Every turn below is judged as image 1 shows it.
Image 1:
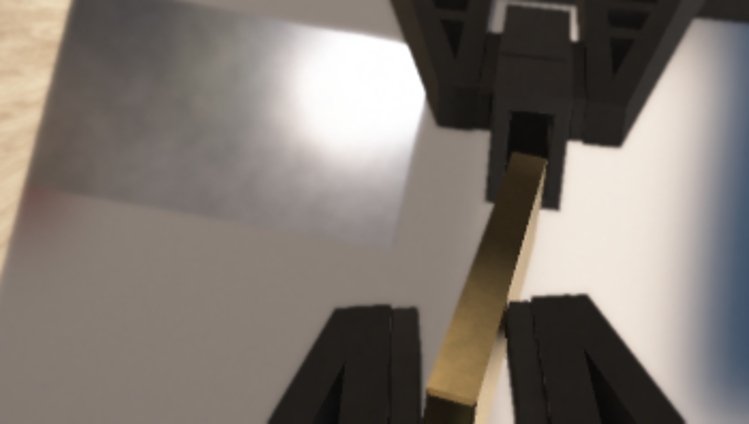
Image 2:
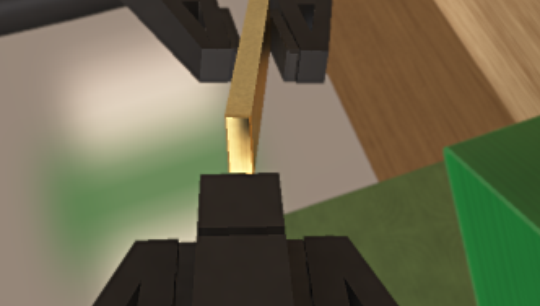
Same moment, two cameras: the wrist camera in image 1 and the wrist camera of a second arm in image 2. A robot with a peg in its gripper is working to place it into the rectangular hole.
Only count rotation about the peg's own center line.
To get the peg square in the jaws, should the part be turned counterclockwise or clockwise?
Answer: counterclockwise
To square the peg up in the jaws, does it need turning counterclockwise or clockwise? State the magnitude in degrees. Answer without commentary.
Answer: counterclockwise, 9°
